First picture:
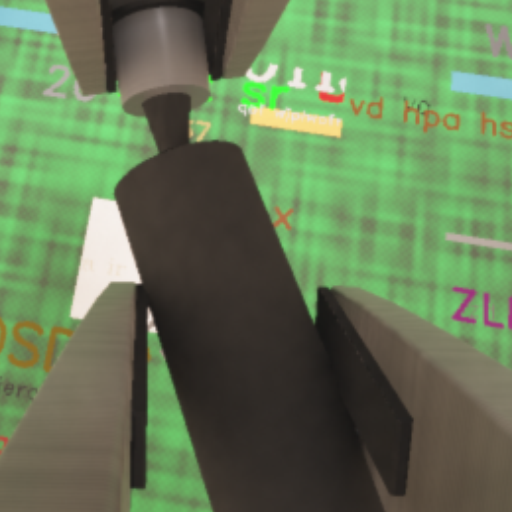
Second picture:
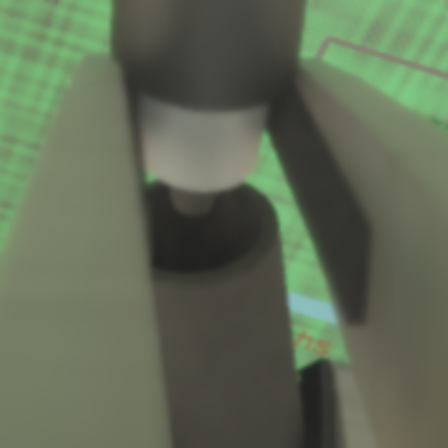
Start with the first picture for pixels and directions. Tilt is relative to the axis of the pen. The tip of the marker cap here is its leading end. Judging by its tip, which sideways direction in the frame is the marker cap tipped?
Left
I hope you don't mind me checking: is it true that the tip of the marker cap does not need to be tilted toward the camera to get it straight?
No
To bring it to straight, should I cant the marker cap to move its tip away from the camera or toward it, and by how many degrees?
Tip toward the camera, 8°
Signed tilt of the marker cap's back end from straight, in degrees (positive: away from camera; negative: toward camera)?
-8°
